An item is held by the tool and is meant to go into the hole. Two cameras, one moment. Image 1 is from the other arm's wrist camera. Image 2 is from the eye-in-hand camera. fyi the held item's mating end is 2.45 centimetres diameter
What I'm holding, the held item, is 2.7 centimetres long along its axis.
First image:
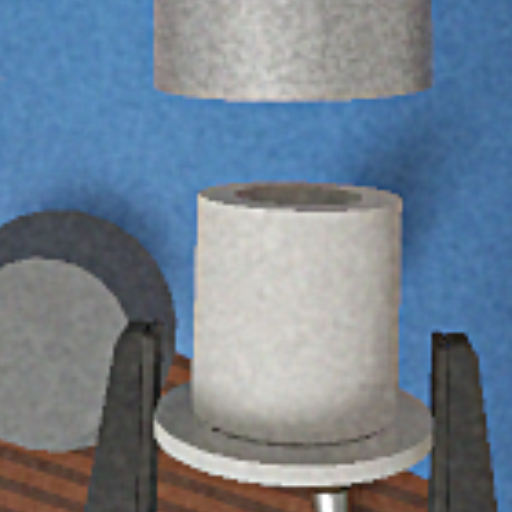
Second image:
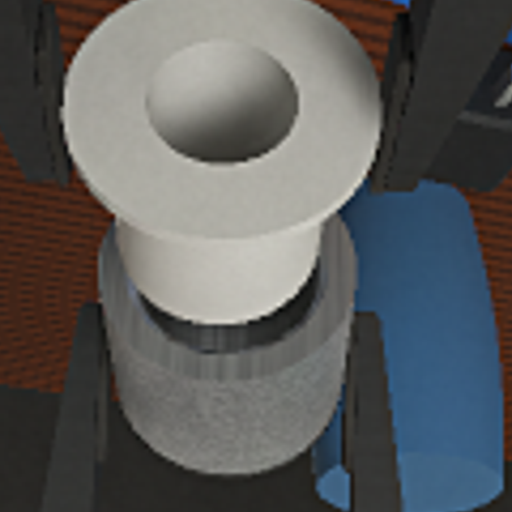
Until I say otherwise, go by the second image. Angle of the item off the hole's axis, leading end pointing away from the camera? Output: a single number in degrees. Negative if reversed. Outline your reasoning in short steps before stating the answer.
Leading end at x=218, y=234
20 mm back along its center line: x=221, y=141
If it were straight, that would be at x=215, y=130
The difference has a component of 10.4 px closer to the camera
At about 7.17 px/mm, that's 10.4 / 7.17 = 1.5 mm
Its tail end leans asin(1.5 / 20) = 4° that way, so its leading end points farther from the camera
Answer: 4
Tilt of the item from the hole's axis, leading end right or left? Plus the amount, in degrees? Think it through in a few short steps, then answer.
Leading end at x=218, y=234
20 mm back along its center line: x=221, y=141
If it were straight, that would be at x=215, y=130
The difference has a component of 5.5 px right
At about 9.2 px/mm, that's 5.5 / 9.2 = 0.6 mm
Its tail end leans asin(0.6 / 20) = 2° that way, so its leading end points left
Answer: 2 degrees left
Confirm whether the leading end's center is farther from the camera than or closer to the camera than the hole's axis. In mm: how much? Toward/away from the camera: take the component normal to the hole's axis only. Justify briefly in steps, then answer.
The second image: leading end at x=218, y=234, hole at x=226, y=265
The first image: leading end at x=299, y=195, hole at x=293, y=83
Let g be the gap along the axis, d the offset away from the second image's camera, and s the offset to the right in the second image
s ≈ -0.9 mm
In the second image it looks 3.8 mm out along the axis: 0.54 g + 0.84 d = 3.8
In the first image it looks 13.4 mm out along the axis: 0.99 g - 0.11 d - 0.01 s = 13.4
Solving: g = 13.1 mm, d = -3.9 mm
Answer: 3.9 mm closer
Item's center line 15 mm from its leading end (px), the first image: x=296, y=321
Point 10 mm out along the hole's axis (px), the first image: x=294, y=163
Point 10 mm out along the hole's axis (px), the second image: x=225, y=222
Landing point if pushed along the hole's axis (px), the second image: x=220, y=290
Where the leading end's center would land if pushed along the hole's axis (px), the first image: x=298, y=87
